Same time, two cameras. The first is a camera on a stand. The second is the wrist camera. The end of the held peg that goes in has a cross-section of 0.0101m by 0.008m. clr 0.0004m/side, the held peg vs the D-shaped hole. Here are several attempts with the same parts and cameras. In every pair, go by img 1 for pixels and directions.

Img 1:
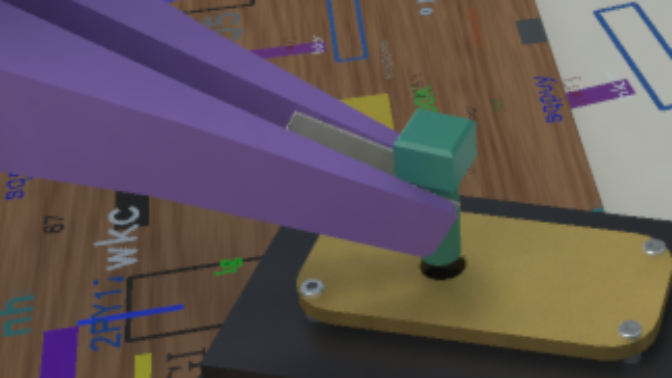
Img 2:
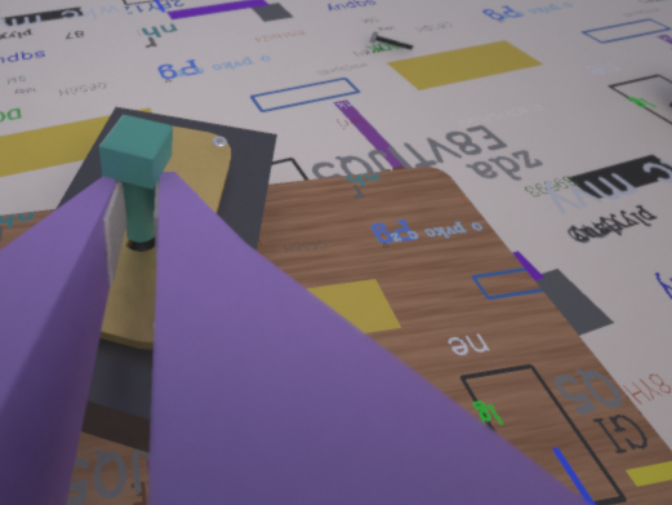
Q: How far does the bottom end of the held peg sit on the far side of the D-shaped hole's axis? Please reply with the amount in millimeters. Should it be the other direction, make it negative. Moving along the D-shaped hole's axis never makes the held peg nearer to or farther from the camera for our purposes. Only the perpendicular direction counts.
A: 0

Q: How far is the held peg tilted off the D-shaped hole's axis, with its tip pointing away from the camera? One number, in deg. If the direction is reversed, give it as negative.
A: 1
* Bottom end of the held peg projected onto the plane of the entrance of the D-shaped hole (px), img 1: x=441, y=263

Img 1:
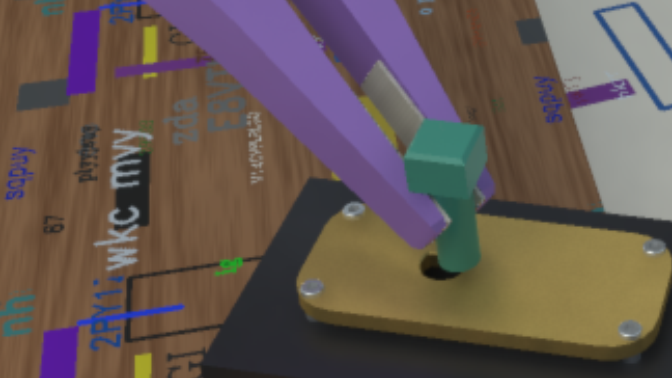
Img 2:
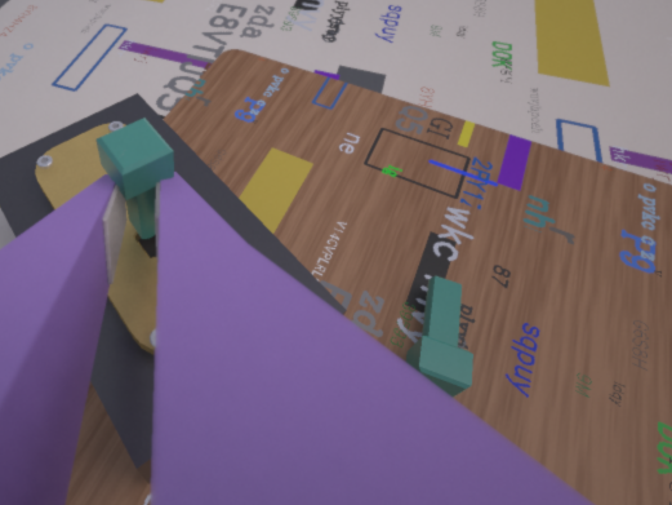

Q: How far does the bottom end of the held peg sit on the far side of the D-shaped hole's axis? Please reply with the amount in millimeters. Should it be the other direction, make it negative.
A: -2

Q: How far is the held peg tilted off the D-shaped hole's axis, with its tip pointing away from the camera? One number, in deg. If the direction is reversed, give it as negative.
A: 2
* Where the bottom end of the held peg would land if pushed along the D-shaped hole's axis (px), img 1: x=460, y=266
